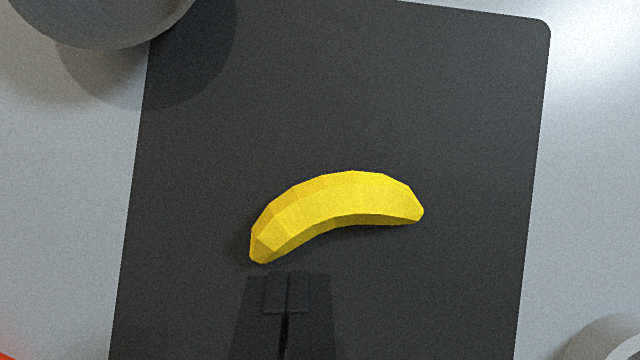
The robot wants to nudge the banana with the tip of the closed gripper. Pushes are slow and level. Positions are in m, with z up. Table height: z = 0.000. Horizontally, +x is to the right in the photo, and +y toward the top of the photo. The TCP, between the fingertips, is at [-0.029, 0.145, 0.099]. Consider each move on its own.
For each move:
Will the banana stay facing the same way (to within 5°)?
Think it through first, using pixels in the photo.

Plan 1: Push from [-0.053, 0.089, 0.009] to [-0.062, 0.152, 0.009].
Center of mass: [331, 209]
Path: [263, 329] to [250, 230]
Looking along the push, its line passes 0.053 m left of the center of mass.
Pushing on the left turns it clockwise.
Answer: No

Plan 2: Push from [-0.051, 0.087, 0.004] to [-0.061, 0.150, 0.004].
Center of mass: [331, 209]
Path: [268, 329] to [253, 232]
Looking along the push, its line passes 0.052 m left of the center of mass.
Pushing on the left turns it clockwise.
Answer: No
